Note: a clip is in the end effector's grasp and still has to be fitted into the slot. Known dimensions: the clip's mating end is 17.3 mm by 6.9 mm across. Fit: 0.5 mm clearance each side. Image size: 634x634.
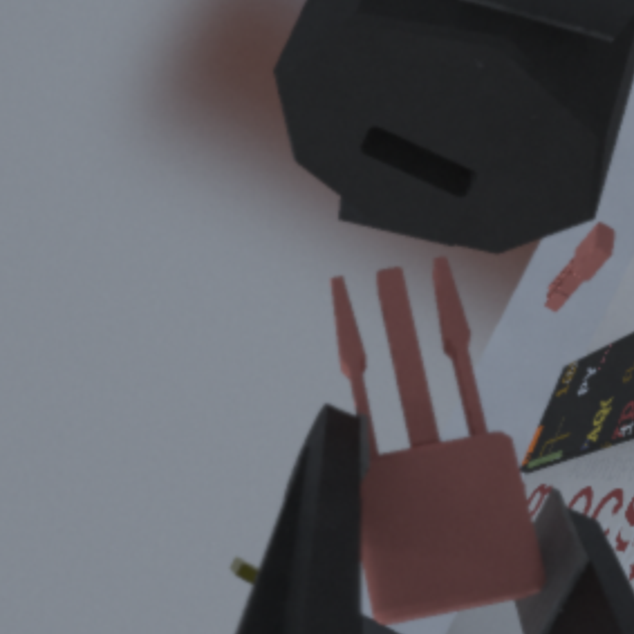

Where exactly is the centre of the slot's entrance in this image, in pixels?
(418, 162)

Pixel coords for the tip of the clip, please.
(388, 276)

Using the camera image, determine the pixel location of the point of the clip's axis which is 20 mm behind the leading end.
(419, 418)

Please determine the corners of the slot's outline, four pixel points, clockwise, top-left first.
(372, 123), (481, 174), (463, 199), (357, 151)

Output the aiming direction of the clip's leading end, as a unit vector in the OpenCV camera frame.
[-0.19, -0.93, 0.32]

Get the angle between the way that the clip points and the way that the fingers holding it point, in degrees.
56 degrees

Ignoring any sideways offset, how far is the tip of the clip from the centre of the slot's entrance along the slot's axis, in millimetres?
27 mm

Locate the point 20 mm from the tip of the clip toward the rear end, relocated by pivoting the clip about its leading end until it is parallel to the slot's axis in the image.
(341, 405)

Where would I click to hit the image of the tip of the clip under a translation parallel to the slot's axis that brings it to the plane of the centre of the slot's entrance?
(445, 123)

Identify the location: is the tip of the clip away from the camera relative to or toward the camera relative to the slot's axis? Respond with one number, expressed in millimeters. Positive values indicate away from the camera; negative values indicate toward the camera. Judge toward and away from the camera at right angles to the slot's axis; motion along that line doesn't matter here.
-11

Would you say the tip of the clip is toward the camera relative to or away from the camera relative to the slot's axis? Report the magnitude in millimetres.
Toward, 11 mm

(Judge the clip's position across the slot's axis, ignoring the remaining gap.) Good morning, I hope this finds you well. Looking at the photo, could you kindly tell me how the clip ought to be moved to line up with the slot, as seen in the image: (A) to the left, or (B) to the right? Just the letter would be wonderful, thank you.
A

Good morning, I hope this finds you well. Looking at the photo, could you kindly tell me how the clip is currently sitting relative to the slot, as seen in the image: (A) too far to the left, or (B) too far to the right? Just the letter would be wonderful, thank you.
B

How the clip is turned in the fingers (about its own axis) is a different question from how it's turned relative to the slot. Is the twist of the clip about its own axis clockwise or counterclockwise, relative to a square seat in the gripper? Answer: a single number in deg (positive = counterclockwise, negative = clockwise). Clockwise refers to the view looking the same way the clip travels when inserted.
18

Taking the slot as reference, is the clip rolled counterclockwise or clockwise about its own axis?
Counterclockwise

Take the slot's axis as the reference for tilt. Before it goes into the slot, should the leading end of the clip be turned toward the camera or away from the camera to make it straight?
away

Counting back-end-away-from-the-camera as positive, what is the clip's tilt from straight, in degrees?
5 degrees
